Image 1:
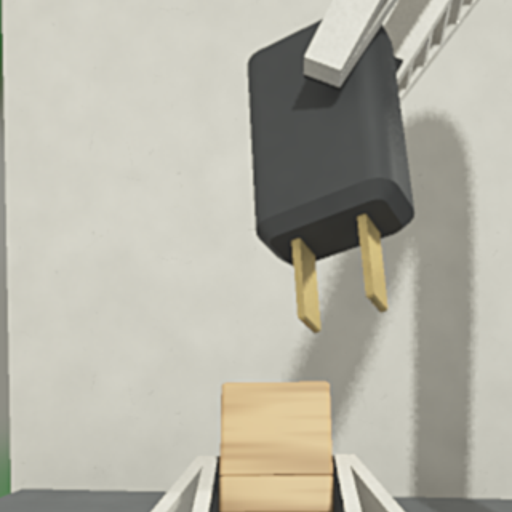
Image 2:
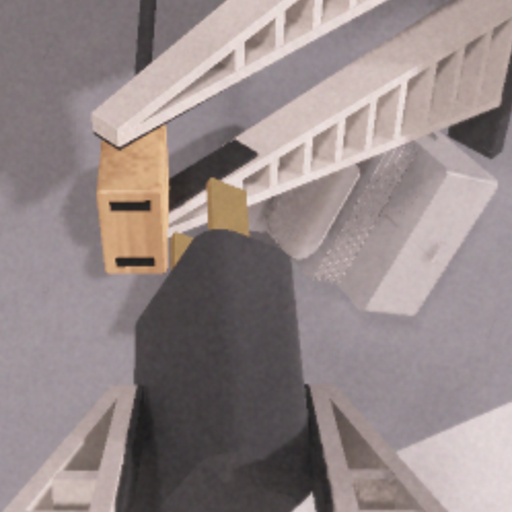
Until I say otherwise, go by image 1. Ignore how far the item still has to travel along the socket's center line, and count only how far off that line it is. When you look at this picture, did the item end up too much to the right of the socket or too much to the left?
right
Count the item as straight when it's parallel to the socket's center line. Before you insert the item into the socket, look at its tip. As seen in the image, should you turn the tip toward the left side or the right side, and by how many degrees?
The left side, 2.4 degrees
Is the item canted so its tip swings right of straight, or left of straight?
Right
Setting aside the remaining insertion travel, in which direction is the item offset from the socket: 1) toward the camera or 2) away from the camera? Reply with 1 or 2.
1
